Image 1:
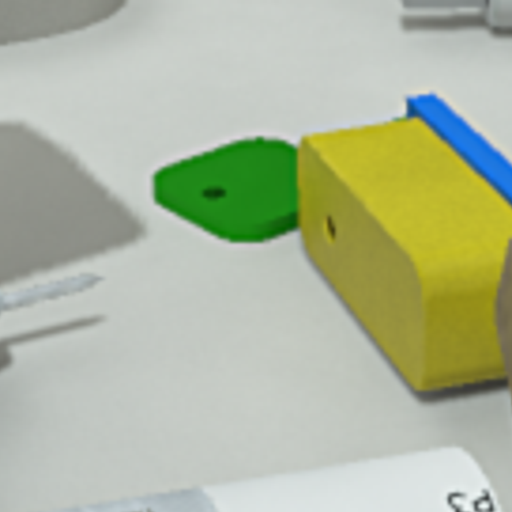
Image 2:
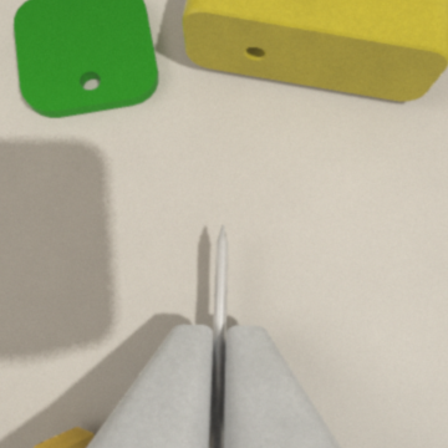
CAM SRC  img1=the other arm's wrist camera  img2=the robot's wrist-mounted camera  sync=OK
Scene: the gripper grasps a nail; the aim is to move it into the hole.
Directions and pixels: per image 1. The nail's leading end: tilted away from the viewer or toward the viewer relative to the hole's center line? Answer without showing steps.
Away

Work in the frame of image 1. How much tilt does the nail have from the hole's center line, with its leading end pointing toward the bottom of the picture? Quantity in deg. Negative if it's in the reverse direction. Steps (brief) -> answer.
Leading end at [104, 277]
10 mm back along its center line: [38, 294]
If it were straight, that would be at [35, 288]
The difference has a component of 5.9 px toward the bottom of the picture
At about 7.32 px/mm, that's 5.9 / 7.32 = 0.8 mm
Its rear end leans asin(0.8 / 10) = 5° that way, so its leading end points toward the top of the picture
Final answer: -5

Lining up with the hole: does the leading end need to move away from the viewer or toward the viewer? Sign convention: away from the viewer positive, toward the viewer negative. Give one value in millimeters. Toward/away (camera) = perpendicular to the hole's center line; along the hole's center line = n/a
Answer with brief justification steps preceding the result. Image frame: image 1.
Image 1: leading end at [104, 277], hole at [329, 229]
Image 2: leading end at [222, 224], hole at [255, 53]
Let g be the gap along the axis, d the offset away from image 1's camera, and s the offset downward in image 1
s ≈ 1.6 mm
In image 1 it looks 32.1 mm out along the axis: 0.95 g + 0.3 d = 32.1
In image 2 it looks -0.3 mm across the axis (right is positive): -0.87 d + 0.49 s = -0.3
Solving: g = 33.4 mm, d = 1.2 mm
Final answer: -1.2
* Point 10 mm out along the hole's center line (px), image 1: [262, 240]
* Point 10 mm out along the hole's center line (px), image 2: [247, 100]
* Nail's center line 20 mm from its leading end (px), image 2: [219, 345]
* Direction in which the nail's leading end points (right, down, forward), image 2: [0.01, -0.96, 0.28]
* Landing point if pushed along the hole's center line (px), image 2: [252, 59]
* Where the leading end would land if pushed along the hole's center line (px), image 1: [328, 240]

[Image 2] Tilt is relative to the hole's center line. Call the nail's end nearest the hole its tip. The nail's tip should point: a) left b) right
b

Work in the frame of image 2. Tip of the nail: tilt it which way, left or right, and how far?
8° to the right
